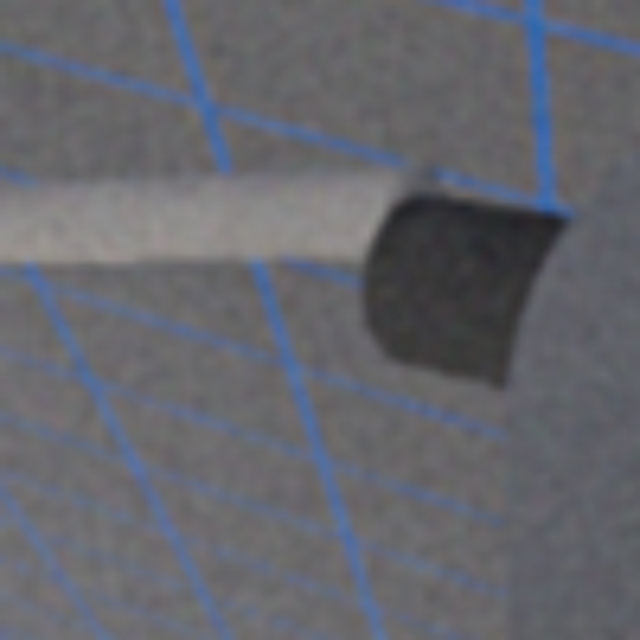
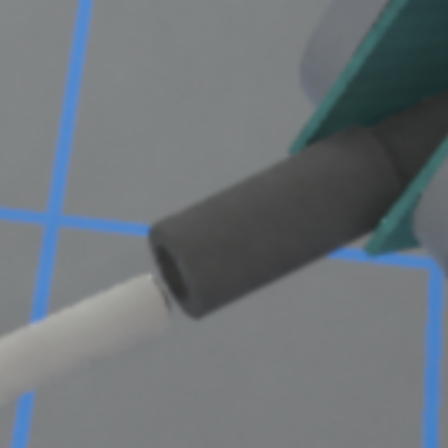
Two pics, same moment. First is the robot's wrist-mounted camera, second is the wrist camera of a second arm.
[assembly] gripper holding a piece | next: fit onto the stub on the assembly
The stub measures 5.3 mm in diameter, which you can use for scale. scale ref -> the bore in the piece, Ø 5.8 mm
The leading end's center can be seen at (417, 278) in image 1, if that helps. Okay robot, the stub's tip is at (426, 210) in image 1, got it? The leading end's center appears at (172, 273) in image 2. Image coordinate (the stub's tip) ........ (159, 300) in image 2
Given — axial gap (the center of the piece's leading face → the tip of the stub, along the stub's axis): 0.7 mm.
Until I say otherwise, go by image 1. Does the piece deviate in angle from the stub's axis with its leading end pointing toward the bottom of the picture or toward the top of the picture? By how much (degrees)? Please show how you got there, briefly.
Leading end at (417, 278)
10 mm back along its center line: (546, 304)
If it were straight, that would be at (551, 279)
The difference has a component of 25.0 px toward the bottom of the picture
At about 19.99 px/mm, that's 25.0 / 19.99 = 1.3 mm
Its rear end leans asin(1.3 / 10) = 7° that way, so its leading end points toward the top of the picture
=> Up, 7°
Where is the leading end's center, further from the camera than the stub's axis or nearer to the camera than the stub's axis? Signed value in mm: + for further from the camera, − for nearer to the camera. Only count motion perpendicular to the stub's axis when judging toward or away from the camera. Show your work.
Image 1: leading end at (417, 278), stub at (426, 210)
Image 2: leading end at (172, 273), stub at (159, 300)
Let g be the gap along the axis, d the offset away from image 1's camera, and s the offset downward in image 1
s ≈ 3.7 mm
In image 1 it looks -0.7 mm out along the axis: 0.72 g + 0.69 d - 0.01 s = -0.7
In image 2 it looks -1.6 mm across the axis (down is positive): 1.0 d = -1.6
Solving: g = 0.6 mm, d = -1.6 mm
=> -1.6
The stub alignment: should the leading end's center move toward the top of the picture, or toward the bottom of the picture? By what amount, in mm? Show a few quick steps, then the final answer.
Leading end at (417, 278), stub at (426, 210)
Gap along the axis ≈ 0.7 mm
Pushed straight on, it lands at (408, 278)
Its miss has a component of 68.6 px toward the bottom of the picture
Scale that way ≈ 18.36 px/mm
Offset = 68.6 / 18.36 = 3.7 mm
=> Up, 3.7 mm
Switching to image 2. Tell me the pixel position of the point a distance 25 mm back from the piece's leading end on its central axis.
(419, 151)
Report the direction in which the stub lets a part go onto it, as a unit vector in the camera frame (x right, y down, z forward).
[-0.88, 0.41, -0.26]
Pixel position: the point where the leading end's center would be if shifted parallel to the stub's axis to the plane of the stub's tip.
(165, 276)
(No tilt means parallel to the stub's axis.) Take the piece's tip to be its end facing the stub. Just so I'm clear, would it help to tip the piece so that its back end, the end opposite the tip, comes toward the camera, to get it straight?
No
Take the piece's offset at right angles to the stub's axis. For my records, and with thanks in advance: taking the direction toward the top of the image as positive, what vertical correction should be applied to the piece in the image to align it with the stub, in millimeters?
-1.7 mm
